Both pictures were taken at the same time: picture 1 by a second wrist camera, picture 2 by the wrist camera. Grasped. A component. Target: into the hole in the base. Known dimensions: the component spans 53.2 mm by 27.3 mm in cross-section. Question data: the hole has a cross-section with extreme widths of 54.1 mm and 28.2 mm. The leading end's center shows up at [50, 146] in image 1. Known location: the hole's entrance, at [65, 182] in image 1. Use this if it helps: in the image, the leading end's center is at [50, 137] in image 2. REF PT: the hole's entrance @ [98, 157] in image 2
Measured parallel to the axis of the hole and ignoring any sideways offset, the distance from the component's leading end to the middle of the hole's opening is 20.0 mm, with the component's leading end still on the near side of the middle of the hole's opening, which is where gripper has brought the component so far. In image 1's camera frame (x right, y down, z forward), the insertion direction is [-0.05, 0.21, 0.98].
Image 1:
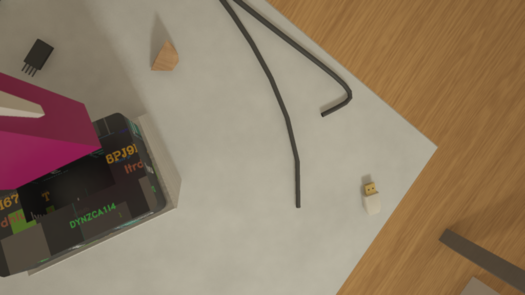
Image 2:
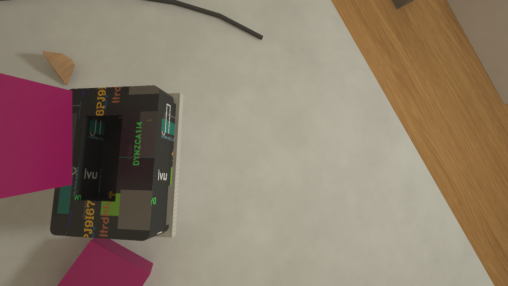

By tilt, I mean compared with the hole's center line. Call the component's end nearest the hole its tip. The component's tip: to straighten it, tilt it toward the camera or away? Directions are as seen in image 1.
Away, by 4.3°.
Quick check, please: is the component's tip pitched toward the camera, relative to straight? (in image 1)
Yes
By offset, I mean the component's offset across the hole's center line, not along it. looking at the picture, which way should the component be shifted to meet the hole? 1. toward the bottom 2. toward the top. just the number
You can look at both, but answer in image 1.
1
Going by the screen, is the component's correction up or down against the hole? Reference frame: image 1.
The correction is down on the screen.
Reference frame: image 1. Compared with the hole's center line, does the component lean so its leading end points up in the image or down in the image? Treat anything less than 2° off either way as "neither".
up
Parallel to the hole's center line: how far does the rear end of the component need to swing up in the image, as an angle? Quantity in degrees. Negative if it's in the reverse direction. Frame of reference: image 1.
7.2
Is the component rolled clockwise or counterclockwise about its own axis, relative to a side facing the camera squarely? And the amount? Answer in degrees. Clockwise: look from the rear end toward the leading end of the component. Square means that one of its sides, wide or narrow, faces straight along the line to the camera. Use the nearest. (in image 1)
counterclockwise, 32.9°
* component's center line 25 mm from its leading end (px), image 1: [6, 140]
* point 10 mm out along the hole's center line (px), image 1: [53, 180]
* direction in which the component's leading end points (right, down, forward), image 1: [0.05, 0.10, 0.99]
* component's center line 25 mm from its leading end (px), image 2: [5, 136]
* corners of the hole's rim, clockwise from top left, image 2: [83, 115], [122, 114], [115, 201], [74, 200]
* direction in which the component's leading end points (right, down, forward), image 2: [0.11, 0.00, 0.99]
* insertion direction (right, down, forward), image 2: [0.17, 0.14, 0.98]
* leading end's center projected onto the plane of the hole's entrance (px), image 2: [78, 142]
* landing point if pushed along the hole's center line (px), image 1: [72, 152]
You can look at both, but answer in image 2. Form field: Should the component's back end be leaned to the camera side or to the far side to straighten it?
The back end should be leaned 4.1° to the far side.
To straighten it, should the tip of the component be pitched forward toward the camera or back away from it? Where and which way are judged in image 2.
The tip should be pitched forward toward the camera.
